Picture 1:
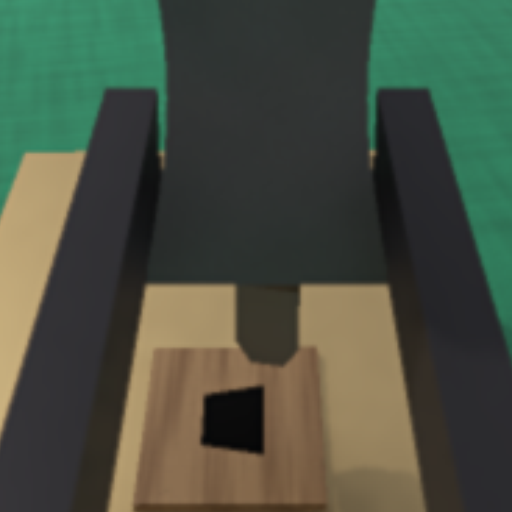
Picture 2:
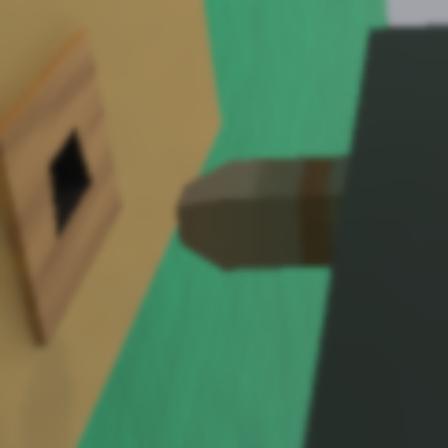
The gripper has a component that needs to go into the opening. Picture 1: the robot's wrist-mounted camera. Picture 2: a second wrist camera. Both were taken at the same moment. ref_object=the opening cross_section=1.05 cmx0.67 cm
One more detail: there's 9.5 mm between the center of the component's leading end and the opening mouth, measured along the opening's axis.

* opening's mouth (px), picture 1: (233, 418)
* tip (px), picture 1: (267, 349)
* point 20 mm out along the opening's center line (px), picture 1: (228, 266)
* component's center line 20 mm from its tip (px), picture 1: (267, 183)
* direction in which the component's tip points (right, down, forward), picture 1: [0.00, 0.92, 0.40]
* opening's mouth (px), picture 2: (69, 177)
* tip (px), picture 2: (182, 212)
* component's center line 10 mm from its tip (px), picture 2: (295, 207)
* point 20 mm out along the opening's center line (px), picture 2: (296, 169)
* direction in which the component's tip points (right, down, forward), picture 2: [-1.00, 0.04, 0.02]
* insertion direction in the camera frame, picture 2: [-1.00, 0.04, 0.05]
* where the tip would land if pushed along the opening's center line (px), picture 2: (76, 215)
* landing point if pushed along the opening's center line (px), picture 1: (267, 419)
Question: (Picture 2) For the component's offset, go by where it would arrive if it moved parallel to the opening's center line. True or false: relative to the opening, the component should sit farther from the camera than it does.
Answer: False
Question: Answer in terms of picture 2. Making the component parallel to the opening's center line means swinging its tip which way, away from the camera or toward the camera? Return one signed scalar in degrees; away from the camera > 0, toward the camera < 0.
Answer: 2
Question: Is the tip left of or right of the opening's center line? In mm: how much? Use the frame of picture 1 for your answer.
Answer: right, 4 mm
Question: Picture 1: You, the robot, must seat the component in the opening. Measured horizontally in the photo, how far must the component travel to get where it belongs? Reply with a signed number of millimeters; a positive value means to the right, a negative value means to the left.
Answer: -4 mm
